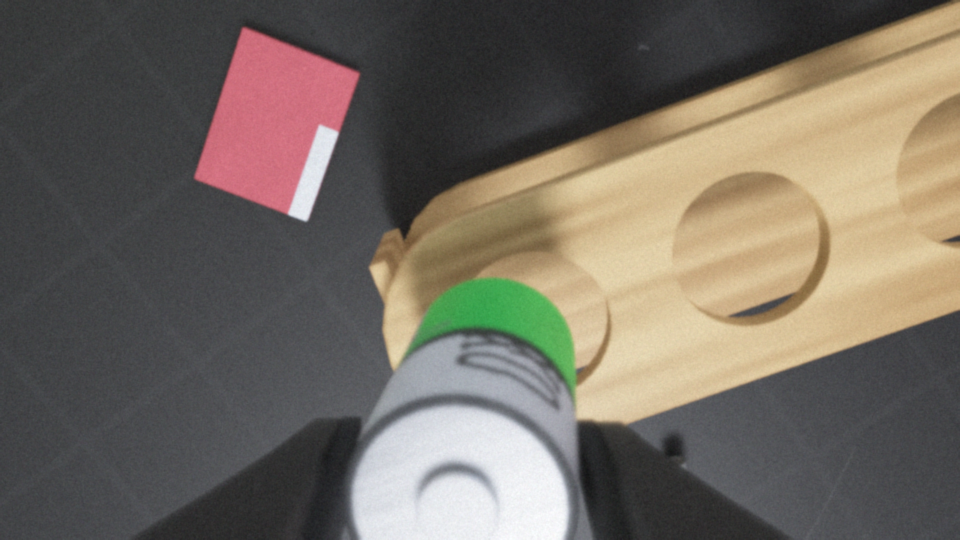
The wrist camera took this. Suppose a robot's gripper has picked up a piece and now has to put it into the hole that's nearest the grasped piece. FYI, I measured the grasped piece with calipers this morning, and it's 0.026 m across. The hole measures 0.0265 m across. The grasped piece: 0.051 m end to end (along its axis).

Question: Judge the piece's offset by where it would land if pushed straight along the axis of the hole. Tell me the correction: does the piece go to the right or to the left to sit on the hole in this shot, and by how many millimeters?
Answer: To the right, 7.1 millimeters

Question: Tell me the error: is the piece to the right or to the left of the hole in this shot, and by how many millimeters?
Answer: To the left, 7.1 millimeters

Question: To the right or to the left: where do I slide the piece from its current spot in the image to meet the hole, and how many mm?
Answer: To the right, 7.1 mm

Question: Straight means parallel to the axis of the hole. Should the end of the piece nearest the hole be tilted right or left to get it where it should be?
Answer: left

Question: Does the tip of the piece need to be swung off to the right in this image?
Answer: No.

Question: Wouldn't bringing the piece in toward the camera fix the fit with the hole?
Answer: Yes
